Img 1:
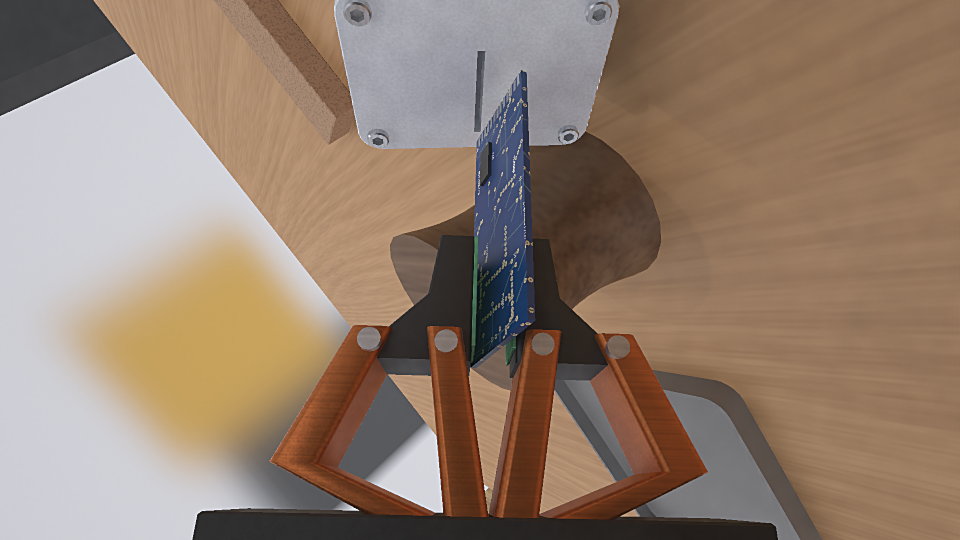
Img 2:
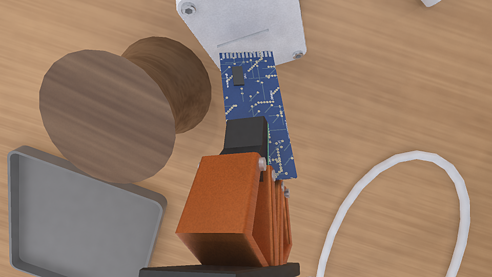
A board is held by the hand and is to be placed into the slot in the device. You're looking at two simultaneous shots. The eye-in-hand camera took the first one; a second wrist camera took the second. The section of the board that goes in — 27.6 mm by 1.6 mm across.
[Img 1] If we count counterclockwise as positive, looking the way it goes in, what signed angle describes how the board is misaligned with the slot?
-22°
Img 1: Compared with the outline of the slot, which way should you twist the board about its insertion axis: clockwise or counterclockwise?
Twist it counterclockwise.
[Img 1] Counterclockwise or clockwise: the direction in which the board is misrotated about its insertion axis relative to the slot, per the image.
clockwise
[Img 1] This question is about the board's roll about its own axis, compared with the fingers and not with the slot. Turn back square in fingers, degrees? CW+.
-22°
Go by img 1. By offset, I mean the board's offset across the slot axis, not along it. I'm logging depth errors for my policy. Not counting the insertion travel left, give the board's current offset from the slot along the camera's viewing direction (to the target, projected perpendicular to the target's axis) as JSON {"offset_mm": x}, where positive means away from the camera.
{"offset_mm": 1.2}
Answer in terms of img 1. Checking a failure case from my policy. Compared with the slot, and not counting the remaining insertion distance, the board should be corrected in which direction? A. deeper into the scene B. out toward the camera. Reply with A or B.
B
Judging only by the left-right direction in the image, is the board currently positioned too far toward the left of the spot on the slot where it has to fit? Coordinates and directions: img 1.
No
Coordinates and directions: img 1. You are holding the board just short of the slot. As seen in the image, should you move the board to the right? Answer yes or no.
No
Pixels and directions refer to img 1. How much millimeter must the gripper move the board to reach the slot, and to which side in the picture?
5.2 mm to the left
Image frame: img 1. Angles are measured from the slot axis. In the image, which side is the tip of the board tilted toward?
Right
